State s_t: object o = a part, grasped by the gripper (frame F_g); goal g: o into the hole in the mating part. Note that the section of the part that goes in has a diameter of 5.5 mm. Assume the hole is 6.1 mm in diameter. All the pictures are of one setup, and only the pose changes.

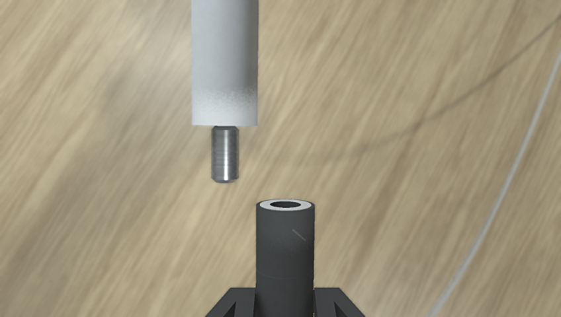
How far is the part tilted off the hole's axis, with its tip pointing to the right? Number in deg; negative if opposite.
-1
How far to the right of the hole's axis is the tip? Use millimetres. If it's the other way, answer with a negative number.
-11.7
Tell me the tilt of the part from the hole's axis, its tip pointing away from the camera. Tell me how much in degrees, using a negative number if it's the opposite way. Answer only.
+1
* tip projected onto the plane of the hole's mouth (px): (225, 202)
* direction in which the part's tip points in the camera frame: [-0.02, 0.99, 0.10]

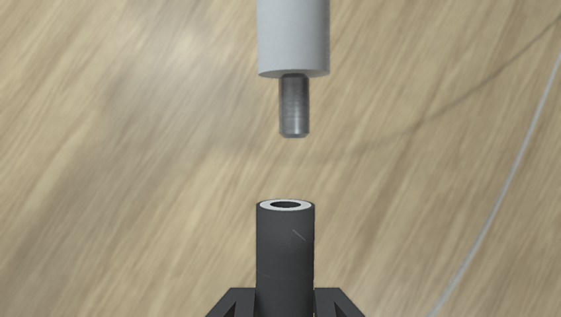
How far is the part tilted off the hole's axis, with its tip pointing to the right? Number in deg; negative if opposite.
+1
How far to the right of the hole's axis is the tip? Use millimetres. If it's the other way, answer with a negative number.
+1.5
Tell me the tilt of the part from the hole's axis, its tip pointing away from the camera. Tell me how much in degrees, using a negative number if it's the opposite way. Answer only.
+2
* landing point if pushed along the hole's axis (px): (293, 209)
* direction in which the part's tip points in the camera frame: [0.01, 0.99, 0.11]

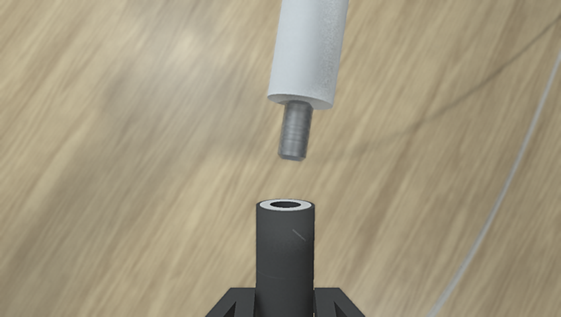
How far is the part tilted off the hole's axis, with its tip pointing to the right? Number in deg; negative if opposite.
-8
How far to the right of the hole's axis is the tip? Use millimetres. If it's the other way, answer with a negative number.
+0.9
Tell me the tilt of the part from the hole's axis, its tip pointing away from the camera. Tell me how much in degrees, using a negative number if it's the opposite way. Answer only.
-6
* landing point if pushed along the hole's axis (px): (290, 206)
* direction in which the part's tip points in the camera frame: [-0.15, 0.99, -0.02]

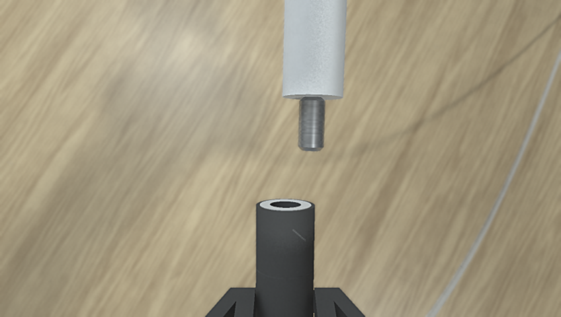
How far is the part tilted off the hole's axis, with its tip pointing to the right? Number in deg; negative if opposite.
-1
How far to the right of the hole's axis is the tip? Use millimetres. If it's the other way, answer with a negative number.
+4.9
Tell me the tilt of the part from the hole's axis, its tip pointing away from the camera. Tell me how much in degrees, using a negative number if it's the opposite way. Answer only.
0
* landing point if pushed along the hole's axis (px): (310, 198)
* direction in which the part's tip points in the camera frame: [-0.02, 1.00, 0.09]

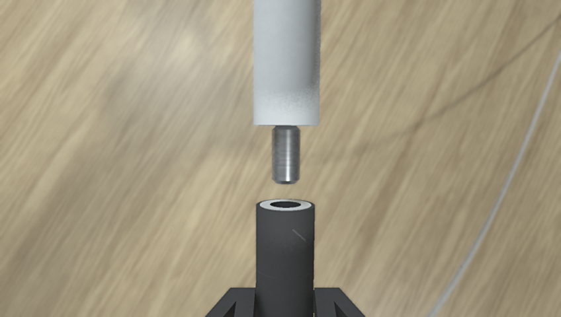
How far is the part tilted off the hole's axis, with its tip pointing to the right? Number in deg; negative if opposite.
0
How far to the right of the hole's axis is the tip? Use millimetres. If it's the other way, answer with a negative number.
0.0
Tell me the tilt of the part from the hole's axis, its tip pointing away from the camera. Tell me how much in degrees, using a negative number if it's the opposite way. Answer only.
0
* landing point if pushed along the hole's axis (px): (285, 204)
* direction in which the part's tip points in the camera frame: [-0.01, 1.00, 0.08]

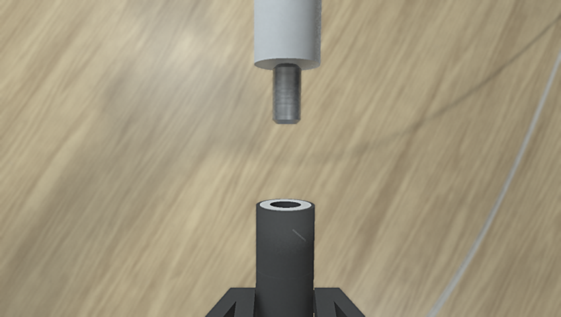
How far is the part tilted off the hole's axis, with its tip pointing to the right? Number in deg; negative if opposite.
0
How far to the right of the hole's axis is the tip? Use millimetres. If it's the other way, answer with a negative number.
0.0
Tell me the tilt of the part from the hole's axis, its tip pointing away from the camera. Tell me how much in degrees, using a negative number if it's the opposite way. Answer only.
0
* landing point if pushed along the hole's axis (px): (285, 204)
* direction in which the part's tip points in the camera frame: [-0.01, 1.00, 0.08]

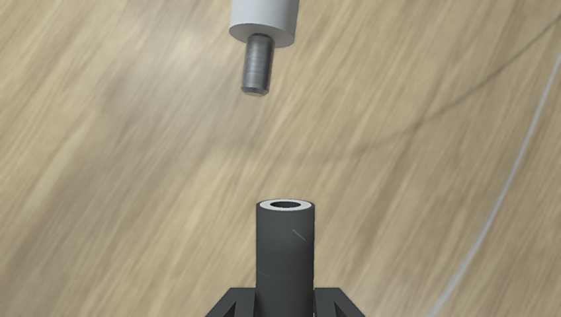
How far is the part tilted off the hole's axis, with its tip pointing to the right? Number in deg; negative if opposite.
-7
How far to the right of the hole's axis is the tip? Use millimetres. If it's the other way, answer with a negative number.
-6.1
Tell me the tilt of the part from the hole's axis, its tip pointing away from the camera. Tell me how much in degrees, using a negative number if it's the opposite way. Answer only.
-4
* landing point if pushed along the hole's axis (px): (254, 203)
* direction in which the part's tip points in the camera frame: [-0.13, 0.99, 0.01]

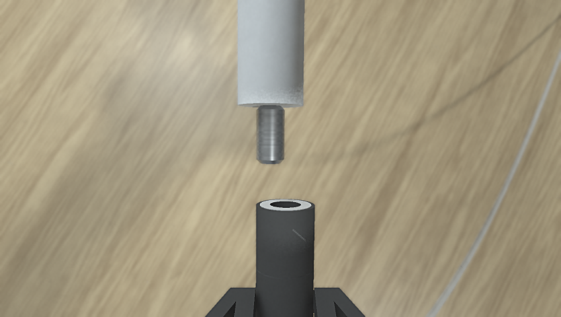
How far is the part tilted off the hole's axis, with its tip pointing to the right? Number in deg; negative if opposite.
0
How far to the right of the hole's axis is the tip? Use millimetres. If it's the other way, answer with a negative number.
-3.0
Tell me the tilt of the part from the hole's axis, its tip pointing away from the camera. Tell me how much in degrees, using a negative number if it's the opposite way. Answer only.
0
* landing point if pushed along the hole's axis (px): (270, 203)
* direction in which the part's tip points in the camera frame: [-0.01, 1.00, 0.08]
